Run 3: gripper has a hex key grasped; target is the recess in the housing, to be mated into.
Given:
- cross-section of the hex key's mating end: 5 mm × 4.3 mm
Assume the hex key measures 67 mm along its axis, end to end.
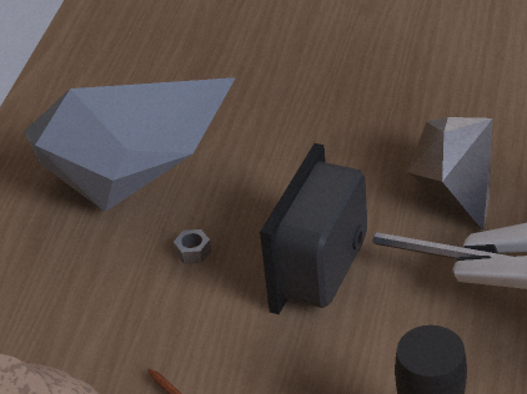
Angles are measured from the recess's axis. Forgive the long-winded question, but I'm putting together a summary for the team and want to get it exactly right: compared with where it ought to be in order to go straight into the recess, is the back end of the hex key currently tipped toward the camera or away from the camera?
Toward
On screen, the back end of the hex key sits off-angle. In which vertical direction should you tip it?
Down
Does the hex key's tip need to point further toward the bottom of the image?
No
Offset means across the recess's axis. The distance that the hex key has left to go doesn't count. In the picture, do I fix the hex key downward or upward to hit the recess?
Fix it downward in the picture.
